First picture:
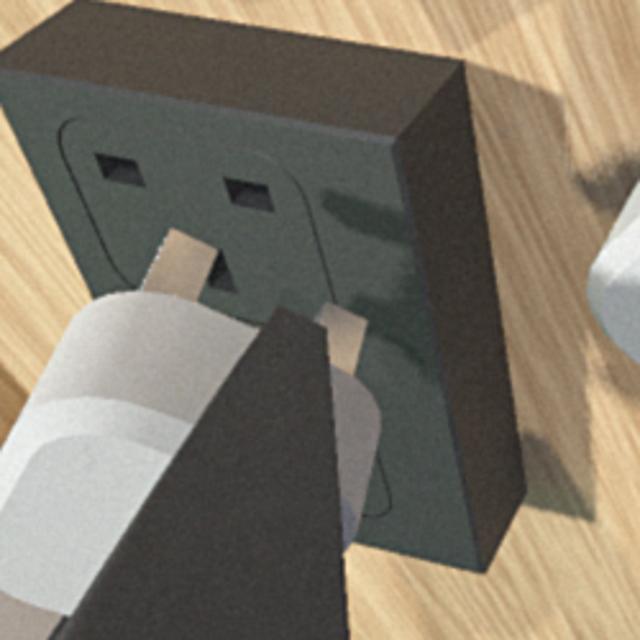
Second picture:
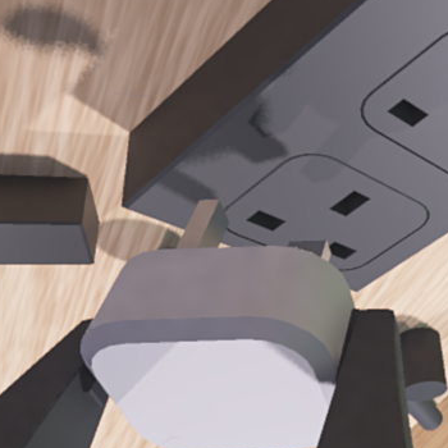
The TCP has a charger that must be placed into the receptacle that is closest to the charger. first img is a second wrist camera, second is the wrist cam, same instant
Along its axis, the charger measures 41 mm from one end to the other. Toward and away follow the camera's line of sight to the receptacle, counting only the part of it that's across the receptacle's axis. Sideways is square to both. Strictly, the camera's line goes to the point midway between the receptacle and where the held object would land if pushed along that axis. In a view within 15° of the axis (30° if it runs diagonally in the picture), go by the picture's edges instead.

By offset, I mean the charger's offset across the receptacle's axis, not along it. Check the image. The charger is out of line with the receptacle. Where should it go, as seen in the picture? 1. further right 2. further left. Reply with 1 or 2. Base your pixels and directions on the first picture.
2
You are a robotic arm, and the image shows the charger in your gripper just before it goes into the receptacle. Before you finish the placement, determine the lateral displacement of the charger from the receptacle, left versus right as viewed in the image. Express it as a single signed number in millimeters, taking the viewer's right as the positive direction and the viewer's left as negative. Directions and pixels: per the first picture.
+12.7 mm
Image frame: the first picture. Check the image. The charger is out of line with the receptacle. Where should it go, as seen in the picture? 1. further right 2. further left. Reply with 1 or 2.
2
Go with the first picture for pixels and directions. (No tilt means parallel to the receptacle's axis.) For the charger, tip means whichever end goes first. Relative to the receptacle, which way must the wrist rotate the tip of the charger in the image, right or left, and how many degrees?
Right, 13 degrees
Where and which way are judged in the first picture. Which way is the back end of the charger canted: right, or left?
It's canted right.
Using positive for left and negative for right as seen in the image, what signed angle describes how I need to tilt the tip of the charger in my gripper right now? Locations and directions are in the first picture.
-13°
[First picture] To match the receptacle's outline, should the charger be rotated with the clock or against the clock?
against
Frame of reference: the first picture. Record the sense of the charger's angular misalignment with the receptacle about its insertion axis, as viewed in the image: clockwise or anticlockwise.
clockwise
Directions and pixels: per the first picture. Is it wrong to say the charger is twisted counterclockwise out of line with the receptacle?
Yes
